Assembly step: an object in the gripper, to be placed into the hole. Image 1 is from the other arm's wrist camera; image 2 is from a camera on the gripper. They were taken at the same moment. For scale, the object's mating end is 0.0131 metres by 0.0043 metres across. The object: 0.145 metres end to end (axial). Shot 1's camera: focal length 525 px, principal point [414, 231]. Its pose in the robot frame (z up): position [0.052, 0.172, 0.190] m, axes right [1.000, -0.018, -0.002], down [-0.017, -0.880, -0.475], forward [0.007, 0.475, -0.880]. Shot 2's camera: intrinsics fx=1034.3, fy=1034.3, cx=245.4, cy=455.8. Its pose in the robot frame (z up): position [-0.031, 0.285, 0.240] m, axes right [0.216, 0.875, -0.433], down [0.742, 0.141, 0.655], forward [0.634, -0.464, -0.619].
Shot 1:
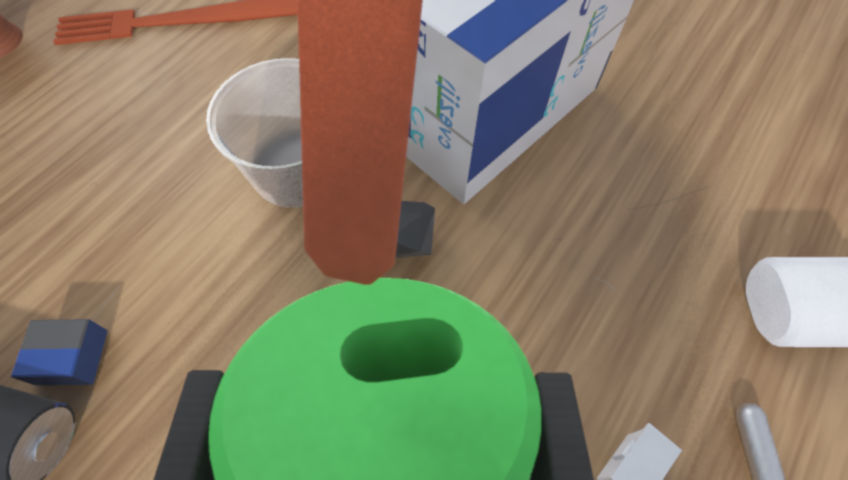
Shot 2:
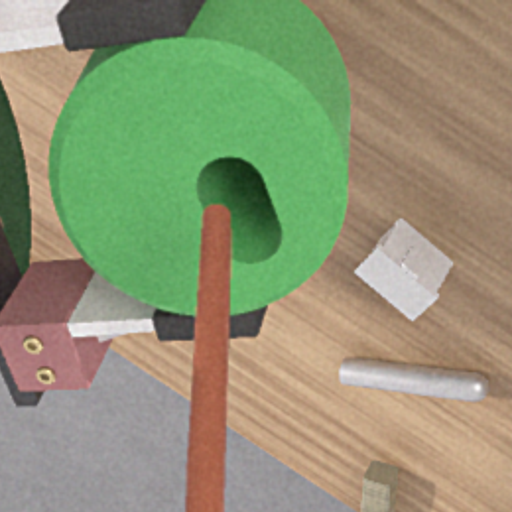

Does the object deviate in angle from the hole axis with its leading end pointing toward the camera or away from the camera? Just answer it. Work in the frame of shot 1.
Toward
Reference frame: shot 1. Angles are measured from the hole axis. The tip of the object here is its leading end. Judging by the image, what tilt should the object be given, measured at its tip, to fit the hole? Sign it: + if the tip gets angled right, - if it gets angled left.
7°
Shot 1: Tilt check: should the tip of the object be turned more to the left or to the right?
right
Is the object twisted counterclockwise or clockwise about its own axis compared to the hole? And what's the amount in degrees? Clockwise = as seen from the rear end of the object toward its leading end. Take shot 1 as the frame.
20° clockwise
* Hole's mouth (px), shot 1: [401, 348]
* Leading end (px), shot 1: [348, 275]
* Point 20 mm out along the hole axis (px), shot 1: [398, 262]
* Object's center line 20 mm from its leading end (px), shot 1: [353, 153]
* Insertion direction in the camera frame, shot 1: [0.01, 0.76, 0.65]
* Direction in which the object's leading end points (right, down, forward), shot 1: [-0.10, 0.79, 0.60]
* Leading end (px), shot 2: [217, 226]
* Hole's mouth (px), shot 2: [239, 212]
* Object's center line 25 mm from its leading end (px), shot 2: [212, 331]
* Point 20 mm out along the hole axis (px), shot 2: [227, 273]
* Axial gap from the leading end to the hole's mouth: 17.8 mm
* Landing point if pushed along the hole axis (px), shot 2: [229, 173]
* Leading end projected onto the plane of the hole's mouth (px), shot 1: [358, 350]
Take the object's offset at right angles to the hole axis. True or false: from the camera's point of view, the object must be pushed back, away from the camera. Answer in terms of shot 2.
True
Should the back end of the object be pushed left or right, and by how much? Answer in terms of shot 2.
Left, 6°
